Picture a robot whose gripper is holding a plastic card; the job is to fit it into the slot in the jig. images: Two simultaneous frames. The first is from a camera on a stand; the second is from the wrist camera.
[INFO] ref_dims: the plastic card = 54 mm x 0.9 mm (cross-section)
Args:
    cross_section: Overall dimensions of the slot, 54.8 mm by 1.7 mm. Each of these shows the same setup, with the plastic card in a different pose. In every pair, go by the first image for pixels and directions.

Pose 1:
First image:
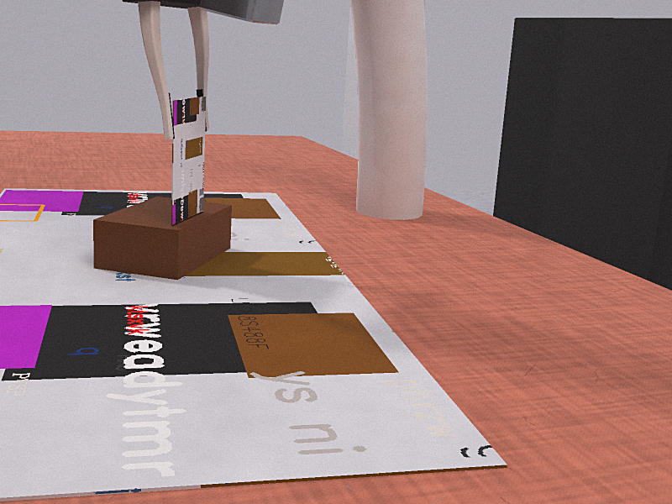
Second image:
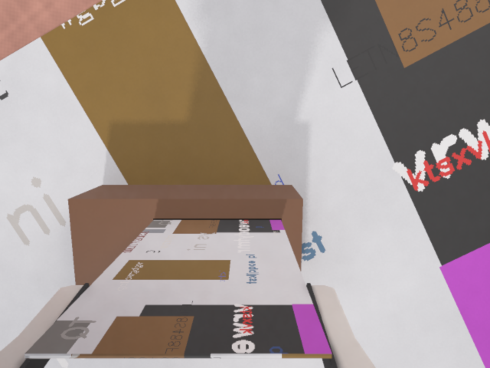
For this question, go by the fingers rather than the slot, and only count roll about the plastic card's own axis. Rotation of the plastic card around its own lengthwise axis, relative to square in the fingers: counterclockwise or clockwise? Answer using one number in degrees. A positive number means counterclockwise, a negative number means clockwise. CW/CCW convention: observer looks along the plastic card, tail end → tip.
0
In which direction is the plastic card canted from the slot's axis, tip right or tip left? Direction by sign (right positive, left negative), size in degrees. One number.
0
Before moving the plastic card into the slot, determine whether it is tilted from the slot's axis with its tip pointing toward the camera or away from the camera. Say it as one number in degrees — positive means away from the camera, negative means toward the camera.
0
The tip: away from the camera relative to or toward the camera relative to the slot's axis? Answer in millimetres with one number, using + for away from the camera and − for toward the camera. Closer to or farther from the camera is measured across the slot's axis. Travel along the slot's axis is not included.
0.0
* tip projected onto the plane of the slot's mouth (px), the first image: (187,218)
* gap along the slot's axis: 0.8 mm

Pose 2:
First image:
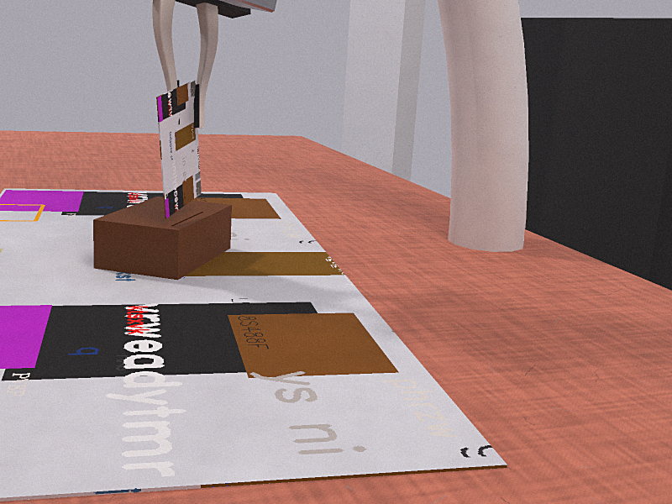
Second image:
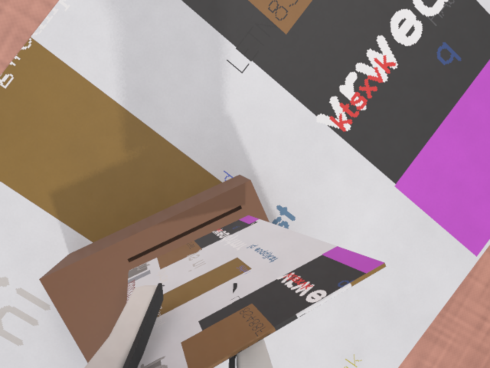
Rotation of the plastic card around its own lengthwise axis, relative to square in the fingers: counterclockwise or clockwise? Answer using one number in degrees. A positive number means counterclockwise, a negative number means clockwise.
22
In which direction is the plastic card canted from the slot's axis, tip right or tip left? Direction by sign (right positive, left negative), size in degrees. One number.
4
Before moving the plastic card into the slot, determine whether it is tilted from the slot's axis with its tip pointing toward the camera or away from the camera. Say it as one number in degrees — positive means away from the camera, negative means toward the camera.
9
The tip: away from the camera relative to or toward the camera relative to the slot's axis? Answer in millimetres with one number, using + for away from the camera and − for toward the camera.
-0.6
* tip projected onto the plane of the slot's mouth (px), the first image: (183,218)
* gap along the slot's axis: 9.6 mm

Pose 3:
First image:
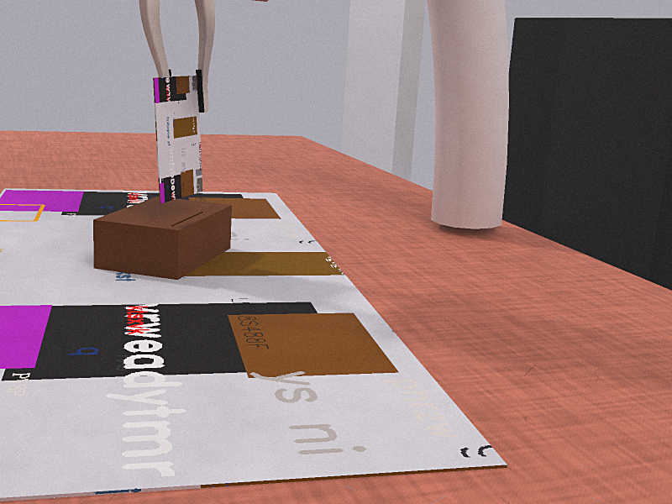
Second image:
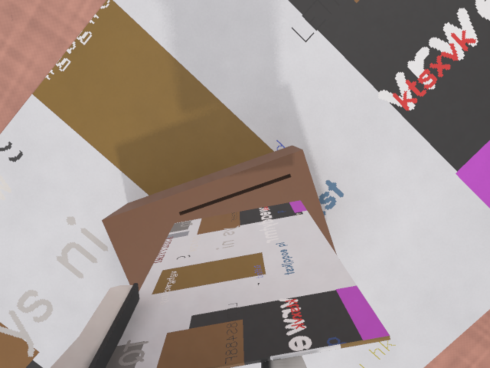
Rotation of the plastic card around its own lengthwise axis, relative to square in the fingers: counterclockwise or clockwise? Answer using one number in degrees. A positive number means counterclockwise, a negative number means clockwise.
10
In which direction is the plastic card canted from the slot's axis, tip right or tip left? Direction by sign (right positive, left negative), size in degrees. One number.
4
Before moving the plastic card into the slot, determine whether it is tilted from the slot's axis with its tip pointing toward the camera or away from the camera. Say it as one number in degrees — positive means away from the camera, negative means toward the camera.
-1
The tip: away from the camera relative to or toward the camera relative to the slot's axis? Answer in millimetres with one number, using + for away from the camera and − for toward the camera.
2.0
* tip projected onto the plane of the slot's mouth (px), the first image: (181,217)
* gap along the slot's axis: 15.2 mm

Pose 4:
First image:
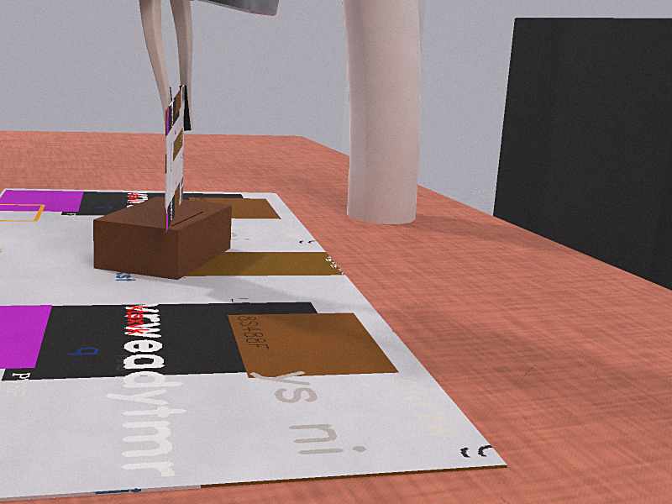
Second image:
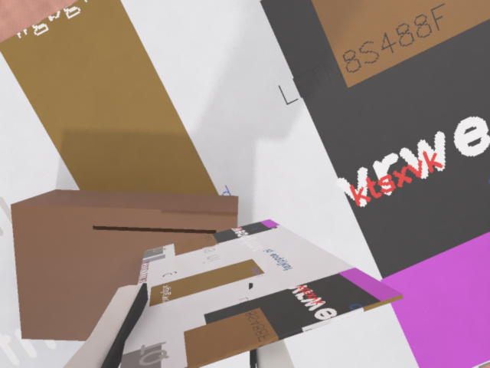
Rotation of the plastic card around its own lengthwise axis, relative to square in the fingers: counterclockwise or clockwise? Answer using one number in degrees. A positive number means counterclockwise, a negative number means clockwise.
12
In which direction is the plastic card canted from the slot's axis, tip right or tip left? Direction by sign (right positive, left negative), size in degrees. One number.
0
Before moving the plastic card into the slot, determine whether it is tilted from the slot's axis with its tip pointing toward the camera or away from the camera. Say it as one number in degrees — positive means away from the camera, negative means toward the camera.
14
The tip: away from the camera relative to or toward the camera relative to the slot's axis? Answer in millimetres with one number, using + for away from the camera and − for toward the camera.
-23.4
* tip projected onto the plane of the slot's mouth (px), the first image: (174,225)
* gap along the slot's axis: 7.6 mm

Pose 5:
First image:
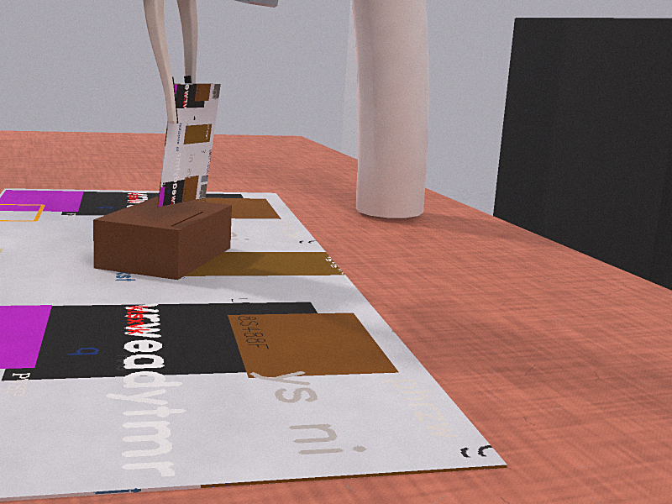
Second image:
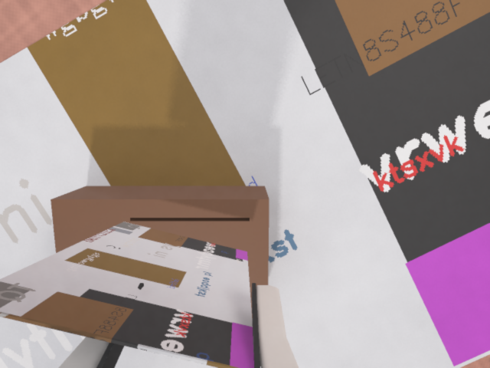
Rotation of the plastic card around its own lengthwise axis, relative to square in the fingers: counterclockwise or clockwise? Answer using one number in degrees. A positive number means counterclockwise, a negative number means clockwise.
-14
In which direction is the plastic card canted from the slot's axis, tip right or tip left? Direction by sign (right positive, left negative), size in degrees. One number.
-6
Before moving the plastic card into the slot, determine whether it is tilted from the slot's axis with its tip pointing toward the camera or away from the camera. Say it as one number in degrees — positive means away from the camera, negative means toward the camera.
3
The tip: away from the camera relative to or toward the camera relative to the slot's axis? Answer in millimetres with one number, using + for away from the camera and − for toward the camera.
2.1
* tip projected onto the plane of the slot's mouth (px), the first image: (182,217)
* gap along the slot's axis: 11.8 mm
